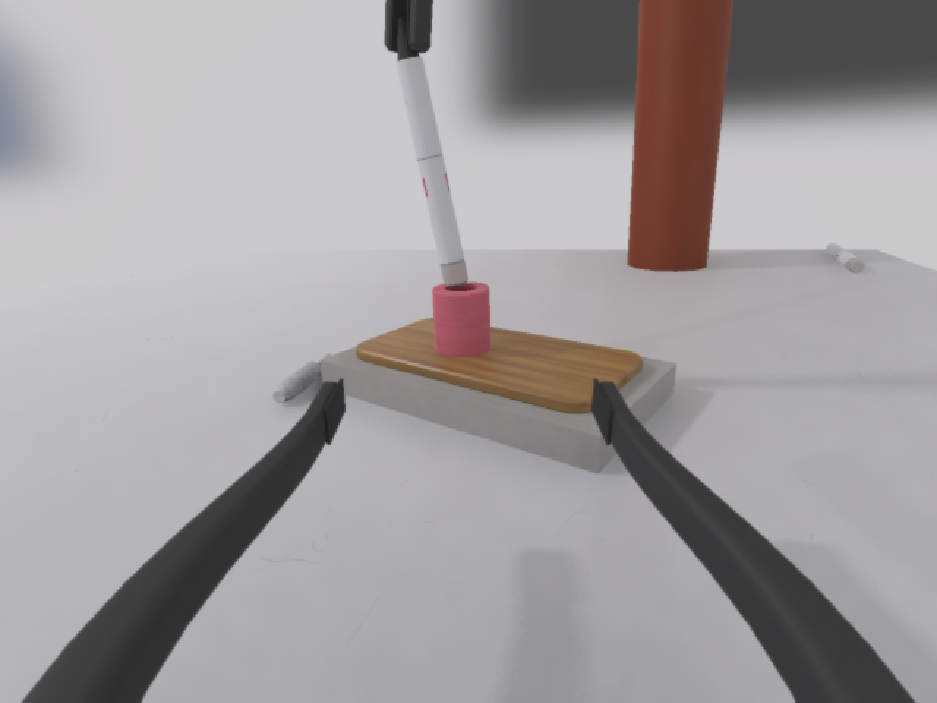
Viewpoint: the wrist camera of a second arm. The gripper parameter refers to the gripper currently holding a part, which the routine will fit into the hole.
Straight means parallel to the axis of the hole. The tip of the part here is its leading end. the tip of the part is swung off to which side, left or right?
right
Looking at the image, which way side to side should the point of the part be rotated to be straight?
Left
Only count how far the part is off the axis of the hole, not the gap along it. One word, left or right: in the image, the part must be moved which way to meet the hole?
right
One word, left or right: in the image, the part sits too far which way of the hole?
left
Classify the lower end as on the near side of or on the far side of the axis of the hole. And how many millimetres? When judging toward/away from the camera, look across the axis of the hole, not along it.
Can't tell exactly from this view: somewhere between 1 mm to the near side and 11 mm to the far side. A closer look or another angle would help.
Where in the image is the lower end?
[456, 283]
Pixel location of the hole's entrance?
[460, 287]
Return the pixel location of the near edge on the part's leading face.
[456, 285]
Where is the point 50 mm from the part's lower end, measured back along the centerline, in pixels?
[431, 165]
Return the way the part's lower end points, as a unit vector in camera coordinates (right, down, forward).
[0.20, 0.93, 0.31]
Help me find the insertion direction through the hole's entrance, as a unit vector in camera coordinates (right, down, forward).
[0.03, 0.94, 0.33]
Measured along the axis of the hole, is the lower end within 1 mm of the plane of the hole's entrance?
yes
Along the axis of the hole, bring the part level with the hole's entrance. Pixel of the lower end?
[456, 285]
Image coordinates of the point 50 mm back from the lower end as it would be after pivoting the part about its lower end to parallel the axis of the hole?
[452, 162]
